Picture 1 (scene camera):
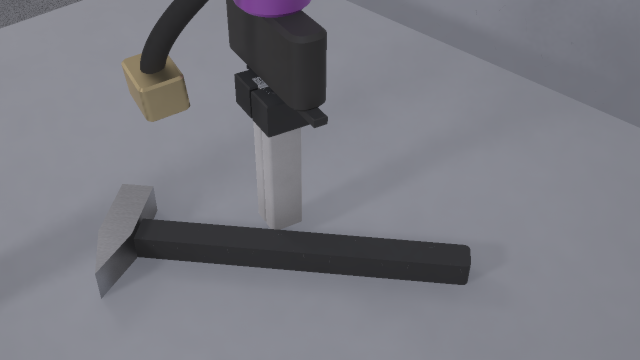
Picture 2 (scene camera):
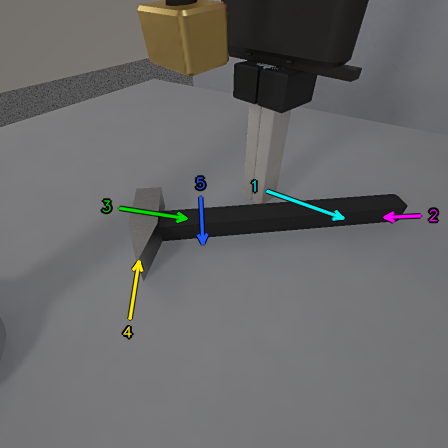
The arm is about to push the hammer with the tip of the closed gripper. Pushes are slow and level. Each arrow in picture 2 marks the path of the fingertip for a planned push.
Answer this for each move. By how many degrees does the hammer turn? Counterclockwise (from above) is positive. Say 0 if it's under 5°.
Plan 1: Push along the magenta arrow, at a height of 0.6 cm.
0
